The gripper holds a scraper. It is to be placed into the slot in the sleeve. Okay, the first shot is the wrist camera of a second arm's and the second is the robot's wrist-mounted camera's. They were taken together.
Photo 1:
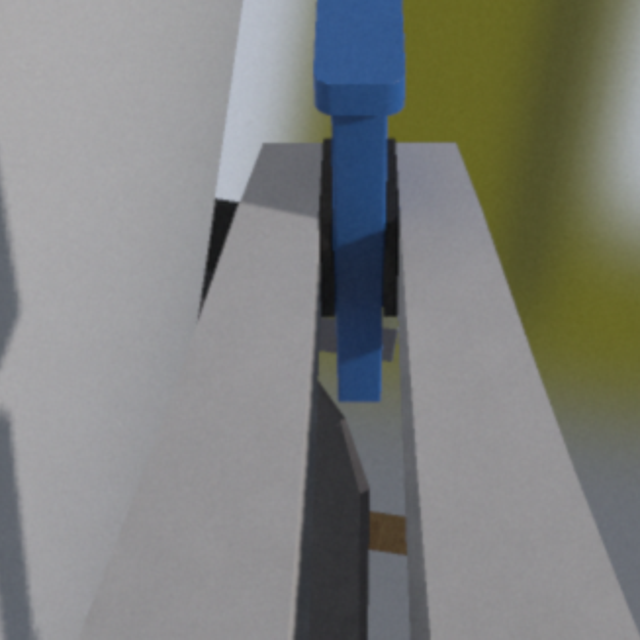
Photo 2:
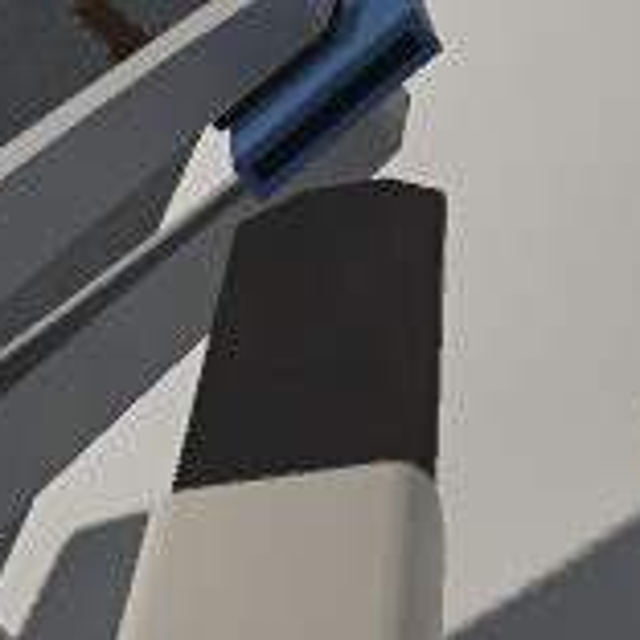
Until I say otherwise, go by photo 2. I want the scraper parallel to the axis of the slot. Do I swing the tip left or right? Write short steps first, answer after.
Tip at (345, 187)
50 mm back along its center line: (316, 392)
If it were straight, that would be at (373, 344)
The difference has a component of 55.9 px left
At about 12.23 px/mm, that's 55.9 / 12.23 = 4.6 mm
Its back end leans asin(4.6 / 50) = 5° that way, so its tip points right
Final answer: left
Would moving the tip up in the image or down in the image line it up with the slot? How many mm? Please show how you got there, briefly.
Tip at (345, 187), slot at (335, 108)
Gap along the axis ≈ 12.0 mm
Pushed straight in, it lands at (339, 158)
Its miss has a component of 50.1 px down in the image
Scale that way ≈ 10.09 px/mm
Offset = 50.1 / 10.09 = 5.0 mm
Final answer: up, 5.0 mm
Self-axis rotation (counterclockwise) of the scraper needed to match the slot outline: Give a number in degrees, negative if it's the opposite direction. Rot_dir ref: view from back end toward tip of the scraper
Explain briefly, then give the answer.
Across its tip, its midline runs from (302, 194) to (387, 180)
Matched to the slot, that would run from (311, 214) to (379, 160)
So it's rolled about 29° clockwise
Final answer: 29
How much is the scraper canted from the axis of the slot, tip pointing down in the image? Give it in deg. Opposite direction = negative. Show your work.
Tip at (345, 187)
50 mm back along its center line: (316, 392)
If it were straight, that would be at (373, 344)
The difference has a component of 48.7 px down in the image
At about 12.04 px/mm, that's 48.7 / 12.04 = 4.0 mm
Its back end leans asin(4.0 / 50) = 5° that way, so its tip points up in the image
Final answer: -5
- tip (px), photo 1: (327, 397)
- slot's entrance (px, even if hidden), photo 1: (359, 323)
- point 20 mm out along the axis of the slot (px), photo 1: (359, 415)
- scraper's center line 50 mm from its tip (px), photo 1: (331, 613)
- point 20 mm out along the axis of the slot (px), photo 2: (344, 155)
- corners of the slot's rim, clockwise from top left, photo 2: (248, 167), (410, 27), (424, 47), (262, 185)
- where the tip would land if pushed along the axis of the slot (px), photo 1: (325, 340)
